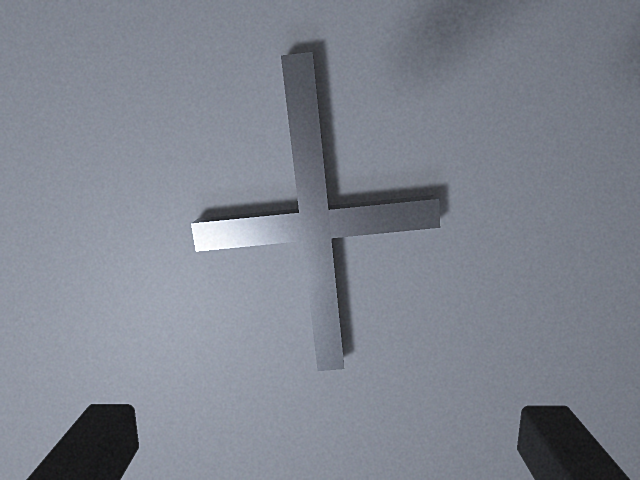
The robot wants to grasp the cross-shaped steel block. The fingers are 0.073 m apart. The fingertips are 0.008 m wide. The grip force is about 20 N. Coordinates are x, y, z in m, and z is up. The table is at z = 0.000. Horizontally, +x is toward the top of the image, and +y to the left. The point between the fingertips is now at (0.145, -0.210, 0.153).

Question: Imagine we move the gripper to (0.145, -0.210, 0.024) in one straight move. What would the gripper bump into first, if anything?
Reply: Nothing
